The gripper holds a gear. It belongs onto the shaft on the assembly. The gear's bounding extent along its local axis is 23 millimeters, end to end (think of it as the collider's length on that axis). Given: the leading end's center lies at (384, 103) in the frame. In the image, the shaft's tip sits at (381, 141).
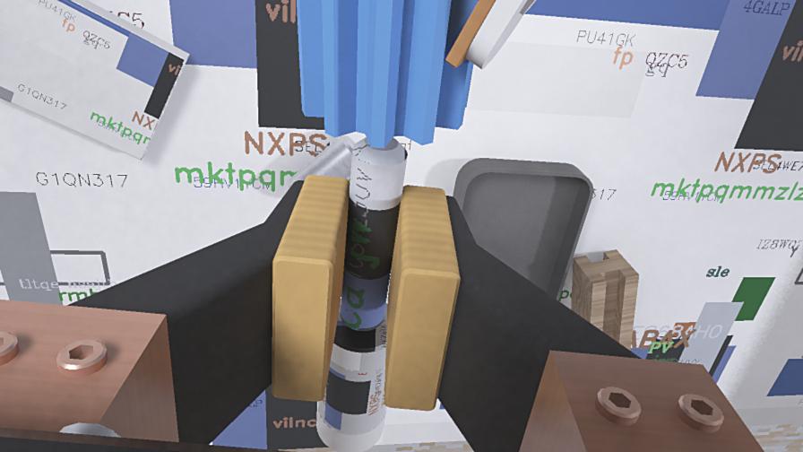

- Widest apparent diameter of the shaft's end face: 34 px
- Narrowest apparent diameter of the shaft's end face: 16 px
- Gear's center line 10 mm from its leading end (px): (388, 34)
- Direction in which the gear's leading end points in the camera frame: [-0.07, 0.75, 0.66]

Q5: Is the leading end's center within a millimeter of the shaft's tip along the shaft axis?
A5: No
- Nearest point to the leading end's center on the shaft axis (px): (388, 80)
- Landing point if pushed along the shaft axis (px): (377, 166)
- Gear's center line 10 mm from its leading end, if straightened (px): (392, 32)

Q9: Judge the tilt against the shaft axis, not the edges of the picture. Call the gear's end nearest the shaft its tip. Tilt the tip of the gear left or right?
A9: Left

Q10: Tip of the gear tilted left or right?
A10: Right

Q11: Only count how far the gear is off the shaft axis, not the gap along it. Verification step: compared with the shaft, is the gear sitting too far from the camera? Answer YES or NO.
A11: NO

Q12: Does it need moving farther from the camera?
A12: Yes.

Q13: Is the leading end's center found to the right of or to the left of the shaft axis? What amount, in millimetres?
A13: 0.1 mm left

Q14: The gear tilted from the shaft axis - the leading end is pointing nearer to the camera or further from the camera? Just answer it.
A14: Further

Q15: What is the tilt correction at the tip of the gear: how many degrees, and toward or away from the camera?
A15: 4° toward the camera
